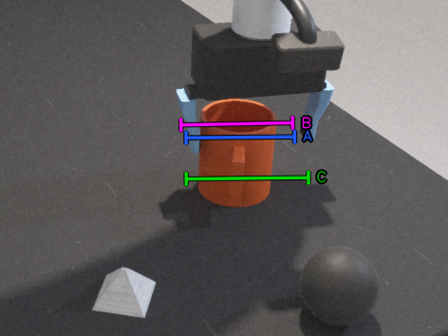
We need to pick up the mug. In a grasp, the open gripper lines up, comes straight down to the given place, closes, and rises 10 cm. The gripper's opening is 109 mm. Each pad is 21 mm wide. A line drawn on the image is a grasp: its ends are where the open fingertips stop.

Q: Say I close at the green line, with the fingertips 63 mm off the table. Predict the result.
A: The fingers miss it, and close on air.
